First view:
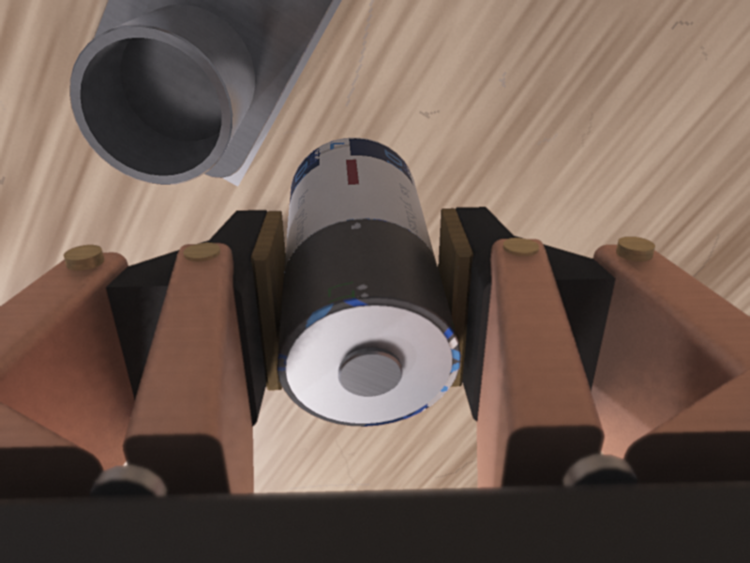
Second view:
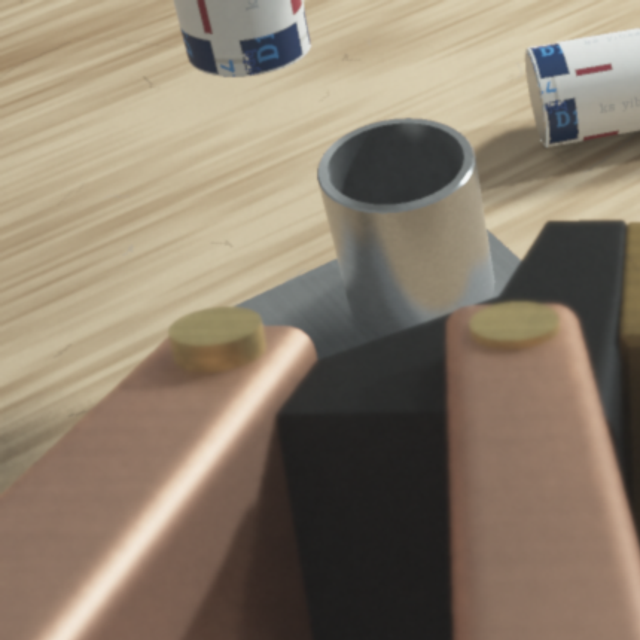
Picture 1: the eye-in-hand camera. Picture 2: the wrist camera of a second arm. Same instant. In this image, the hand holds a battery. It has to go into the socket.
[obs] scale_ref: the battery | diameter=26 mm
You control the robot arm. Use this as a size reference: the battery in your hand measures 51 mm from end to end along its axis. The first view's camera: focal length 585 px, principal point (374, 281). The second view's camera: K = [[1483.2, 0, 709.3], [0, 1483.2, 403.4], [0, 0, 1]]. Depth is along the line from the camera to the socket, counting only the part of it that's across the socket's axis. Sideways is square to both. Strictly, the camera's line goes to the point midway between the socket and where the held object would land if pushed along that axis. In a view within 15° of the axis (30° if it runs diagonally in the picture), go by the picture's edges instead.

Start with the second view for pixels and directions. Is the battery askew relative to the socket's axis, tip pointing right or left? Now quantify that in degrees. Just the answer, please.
2° left

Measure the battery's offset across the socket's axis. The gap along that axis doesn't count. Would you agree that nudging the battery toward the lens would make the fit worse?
No

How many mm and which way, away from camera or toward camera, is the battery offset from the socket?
36.7 mm away from the camera.

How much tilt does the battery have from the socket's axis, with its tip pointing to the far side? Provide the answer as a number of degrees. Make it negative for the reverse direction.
-6

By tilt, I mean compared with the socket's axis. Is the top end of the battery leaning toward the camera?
No
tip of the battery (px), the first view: (353, 195)
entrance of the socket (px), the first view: (151, 110)
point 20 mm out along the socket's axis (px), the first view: (119, 141)
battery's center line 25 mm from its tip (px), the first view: (359, 265)
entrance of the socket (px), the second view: (396, 162)
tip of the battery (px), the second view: (250, 51)
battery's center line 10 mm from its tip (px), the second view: (240, 7)
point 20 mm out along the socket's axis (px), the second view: (379, 80)
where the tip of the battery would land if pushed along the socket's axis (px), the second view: (260, 89)
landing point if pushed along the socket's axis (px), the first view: (352, 178)
